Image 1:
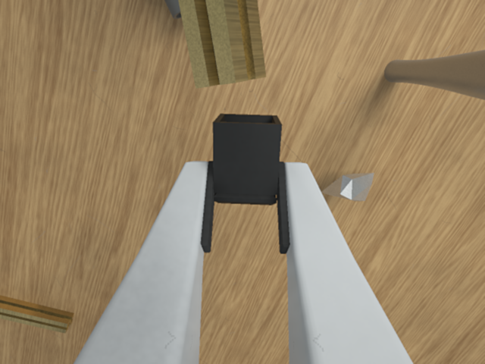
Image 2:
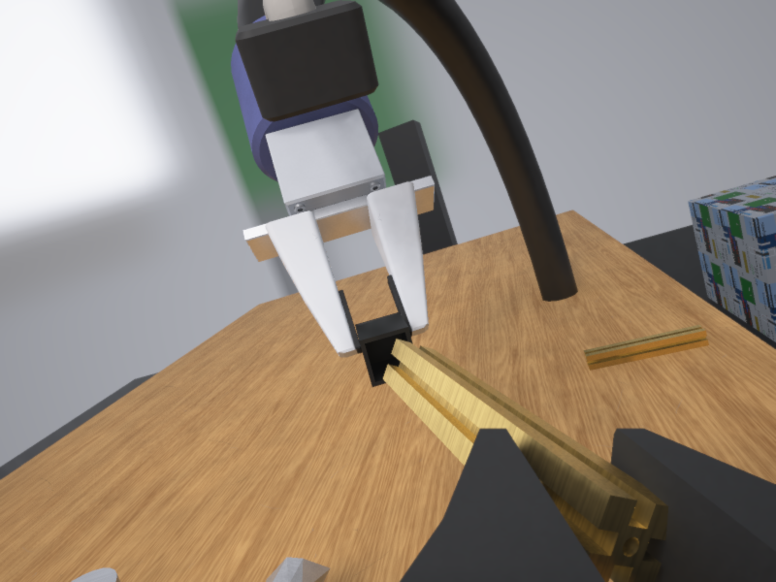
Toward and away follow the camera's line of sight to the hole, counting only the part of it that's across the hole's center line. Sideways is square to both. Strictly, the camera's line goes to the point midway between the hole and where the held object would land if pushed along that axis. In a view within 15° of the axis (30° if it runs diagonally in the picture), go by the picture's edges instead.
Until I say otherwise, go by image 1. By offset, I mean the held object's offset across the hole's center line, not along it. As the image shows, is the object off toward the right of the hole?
No
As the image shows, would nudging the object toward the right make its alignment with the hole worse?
No
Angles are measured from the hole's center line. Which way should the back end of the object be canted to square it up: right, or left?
It should be canted right.
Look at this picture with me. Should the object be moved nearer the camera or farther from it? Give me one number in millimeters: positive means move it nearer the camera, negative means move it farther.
+0.9 mm
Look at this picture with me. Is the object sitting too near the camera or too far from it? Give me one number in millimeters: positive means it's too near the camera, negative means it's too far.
-0.9 mm
